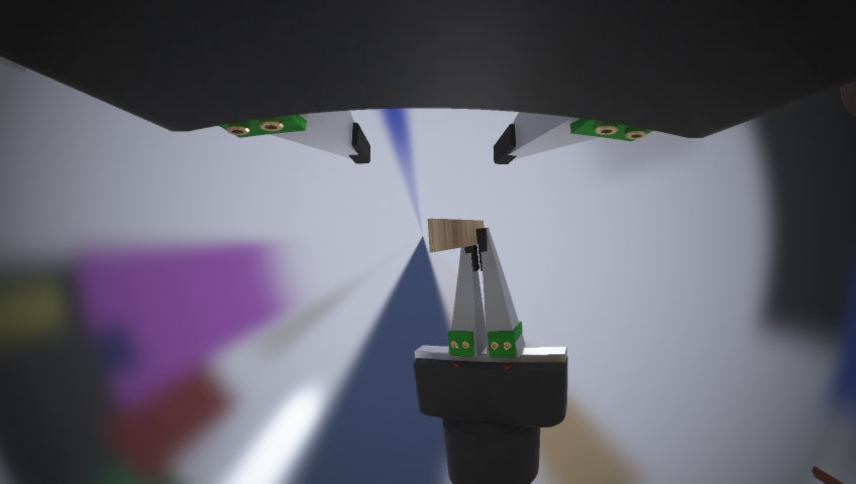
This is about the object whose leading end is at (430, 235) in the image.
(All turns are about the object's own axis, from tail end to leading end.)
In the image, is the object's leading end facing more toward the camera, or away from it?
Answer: toward
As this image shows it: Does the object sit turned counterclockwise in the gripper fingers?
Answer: no
